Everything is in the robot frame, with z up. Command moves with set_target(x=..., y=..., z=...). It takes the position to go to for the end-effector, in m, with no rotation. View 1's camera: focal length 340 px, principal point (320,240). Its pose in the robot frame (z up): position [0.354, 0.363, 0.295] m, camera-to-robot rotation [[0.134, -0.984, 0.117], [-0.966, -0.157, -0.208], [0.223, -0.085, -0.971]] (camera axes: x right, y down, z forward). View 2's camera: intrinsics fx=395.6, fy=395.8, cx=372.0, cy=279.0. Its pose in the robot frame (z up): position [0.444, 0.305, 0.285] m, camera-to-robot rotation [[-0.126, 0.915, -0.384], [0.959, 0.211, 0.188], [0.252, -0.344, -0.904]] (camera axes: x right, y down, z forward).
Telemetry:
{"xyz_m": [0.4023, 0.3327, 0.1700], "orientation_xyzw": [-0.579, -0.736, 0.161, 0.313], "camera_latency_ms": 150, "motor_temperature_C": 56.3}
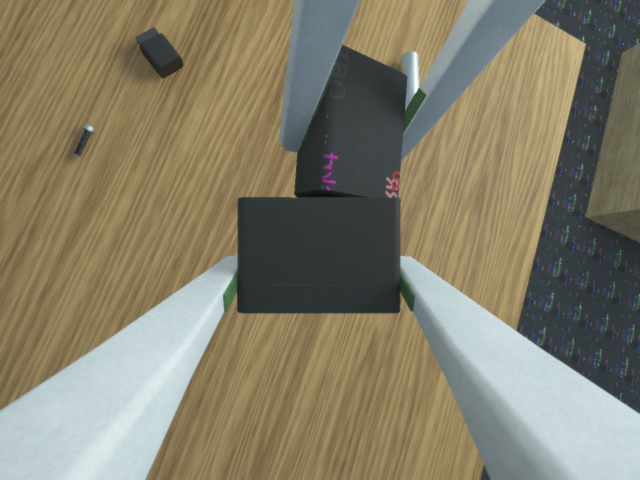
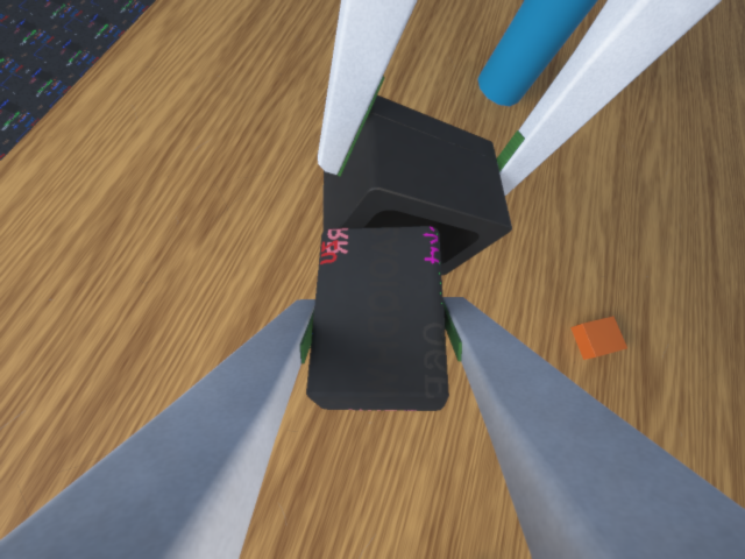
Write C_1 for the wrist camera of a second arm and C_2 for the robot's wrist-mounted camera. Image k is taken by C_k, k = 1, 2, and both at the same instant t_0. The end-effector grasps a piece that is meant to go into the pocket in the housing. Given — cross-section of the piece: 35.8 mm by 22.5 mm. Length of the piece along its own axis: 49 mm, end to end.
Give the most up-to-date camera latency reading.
150 ms
